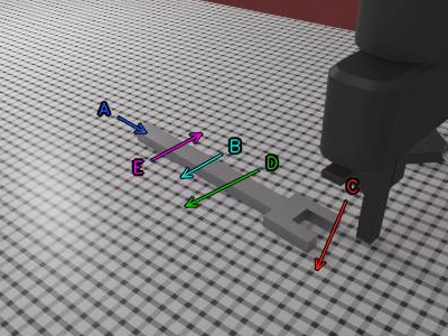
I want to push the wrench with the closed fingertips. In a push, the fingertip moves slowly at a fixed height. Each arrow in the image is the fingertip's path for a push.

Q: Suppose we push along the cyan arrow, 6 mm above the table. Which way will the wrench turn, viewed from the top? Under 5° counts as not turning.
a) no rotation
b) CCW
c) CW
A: b

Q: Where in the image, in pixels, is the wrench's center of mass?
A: (227, 179)

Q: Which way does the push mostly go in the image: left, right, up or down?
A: left
